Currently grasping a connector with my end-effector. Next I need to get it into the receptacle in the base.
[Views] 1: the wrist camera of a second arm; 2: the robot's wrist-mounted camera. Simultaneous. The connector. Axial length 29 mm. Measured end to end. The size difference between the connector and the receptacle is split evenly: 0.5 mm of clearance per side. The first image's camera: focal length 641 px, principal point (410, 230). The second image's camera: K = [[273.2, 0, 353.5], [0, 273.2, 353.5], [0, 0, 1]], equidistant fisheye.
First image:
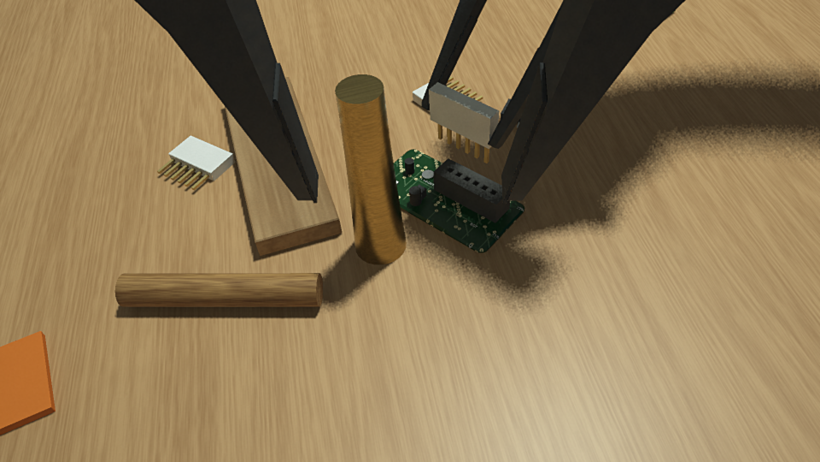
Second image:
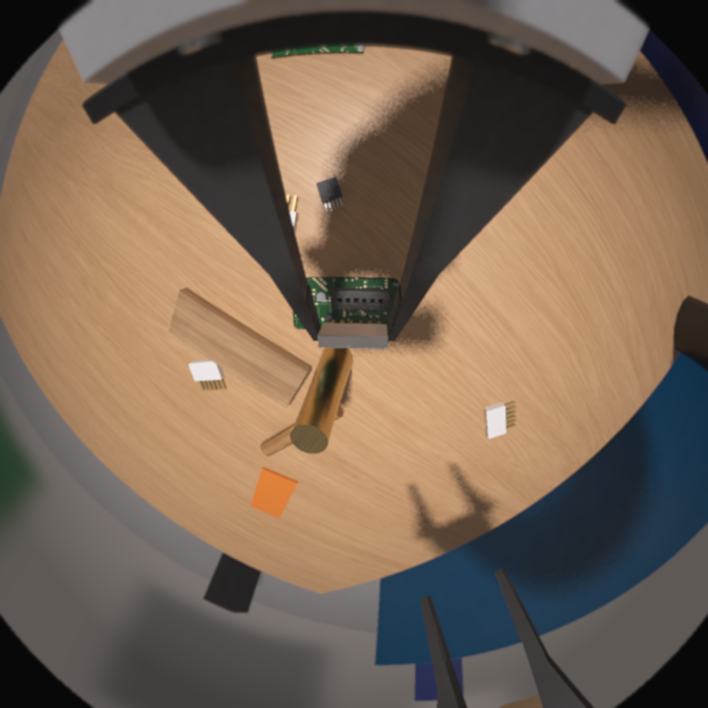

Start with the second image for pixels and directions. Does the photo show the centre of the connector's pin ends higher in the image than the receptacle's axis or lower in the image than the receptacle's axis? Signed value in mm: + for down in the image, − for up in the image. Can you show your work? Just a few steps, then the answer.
Leading end at (356, 321), receptacle at (360, 300)
Gap along the axis ≈ 24.1 mm
Pushed straight in, it lands at (359, 310)
Its miss has a component of 10.1 px down in the image
Scale that way ≈ 1.55 px/mm
Offset = 10.1 / 1.55 = 6.5 mm
So: +6.5
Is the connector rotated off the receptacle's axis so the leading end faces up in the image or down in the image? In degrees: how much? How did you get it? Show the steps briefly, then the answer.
Leading end at (356, 321)
20 mm back along its center line: (353, 335)
If it were straight, that would be at (352, 333)
The difference has a component of 1.5 px down in the image
At about 1.98 px/mm, that's 1.5 / 1.98 = 0.8 mm
Its tail end leans asin(0.8 / 20) = 2° that way, so its leading end points up in the image
So: 2 degrees up
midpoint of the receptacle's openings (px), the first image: (471, 180)
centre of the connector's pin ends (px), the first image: (463, 149)
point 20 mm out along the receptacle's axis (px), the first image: (472, 149)
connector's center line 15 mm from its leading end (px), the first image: (463, 124)
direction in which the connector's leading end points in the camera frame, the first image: [0.06, 0.63, 0.78]
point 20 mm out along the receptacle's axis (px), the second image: (357, 308)
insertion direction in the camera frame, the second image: [0.09, -0.40, 0.91]
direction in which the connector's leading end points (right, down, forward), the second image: [0.07, -0.43, 0.90]
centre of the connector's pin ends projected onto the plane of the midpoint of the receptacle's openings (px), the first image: (462, 188)
